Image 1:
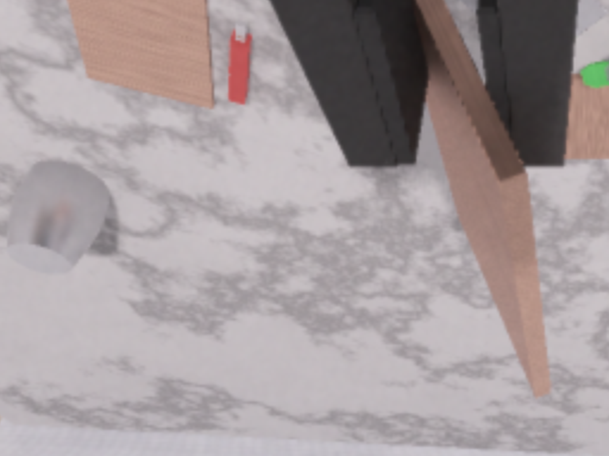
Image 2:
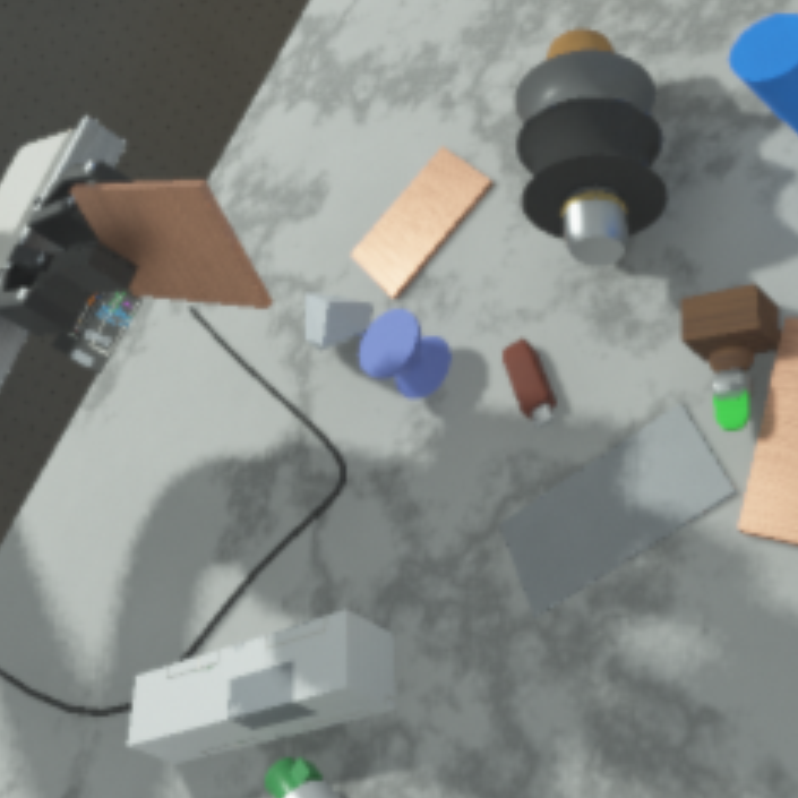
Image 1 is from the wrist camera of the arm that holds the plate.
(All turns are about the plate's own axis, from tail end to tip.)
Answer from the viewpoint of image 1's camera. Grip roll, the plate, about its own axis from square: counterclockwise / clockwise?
Counterclockwise
